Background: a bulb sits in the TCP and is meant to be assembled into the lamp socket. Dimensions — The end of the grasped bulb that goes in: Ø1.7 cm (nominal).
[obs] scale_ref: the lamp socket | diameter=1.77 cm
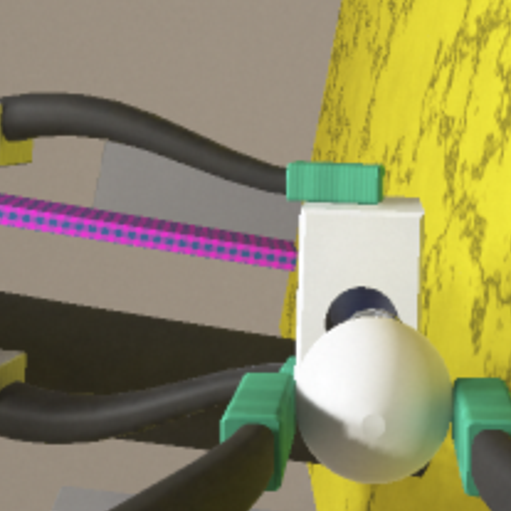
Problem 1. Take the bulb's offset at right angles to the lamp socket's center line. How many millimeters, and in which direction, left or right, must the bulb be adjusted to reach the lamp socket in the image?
3.1 mm, left
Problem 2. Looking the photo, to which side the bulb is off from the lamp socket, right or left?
Right
